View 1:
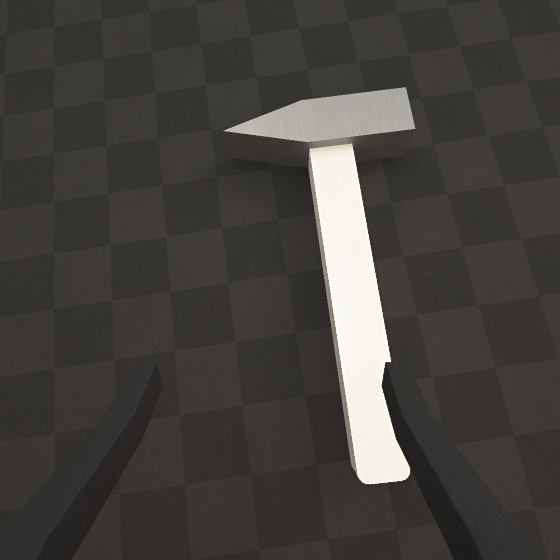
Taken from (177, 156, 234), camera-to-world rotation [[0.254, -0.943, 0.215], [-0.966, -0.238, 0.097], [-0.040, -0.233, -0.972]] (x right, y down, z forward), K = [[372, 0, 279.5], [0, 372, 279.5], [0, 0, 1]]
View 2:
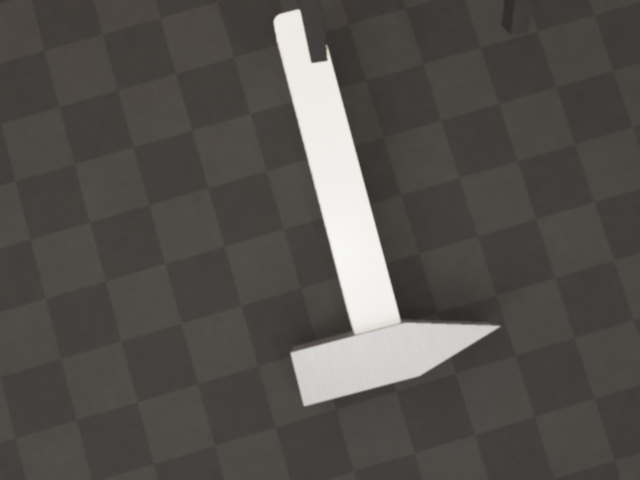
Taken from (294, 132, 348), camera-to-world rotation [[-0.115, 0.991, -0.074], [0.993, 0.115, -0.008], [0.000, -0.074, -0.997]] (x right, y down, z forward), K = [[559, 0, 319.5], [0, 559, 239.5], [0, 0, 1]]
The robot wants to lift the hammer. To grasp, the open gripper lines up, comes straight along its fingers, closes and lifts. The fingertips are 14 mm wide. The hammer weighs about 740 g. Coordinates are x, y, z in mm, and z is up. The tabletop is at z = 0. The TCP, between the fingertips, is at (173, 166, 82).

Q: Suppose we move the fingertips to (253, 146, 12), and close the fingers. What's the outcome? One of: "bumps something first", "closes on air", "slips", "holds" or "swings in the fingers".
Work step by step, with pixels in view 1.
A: Open fingertips: (268, 253) and (413, 251)
Their height above the table: 12 mm
Way in: clear.
The fingers overlap it by 21 mm from their tips.
Width at the pads: 29 mm
Once gripped, the pads press on it about 5° from head-on.
Weight: about 740 g
Center of mass: (334, 147)
That's more twist than the pads can resist.
Answer: swings in the fingers
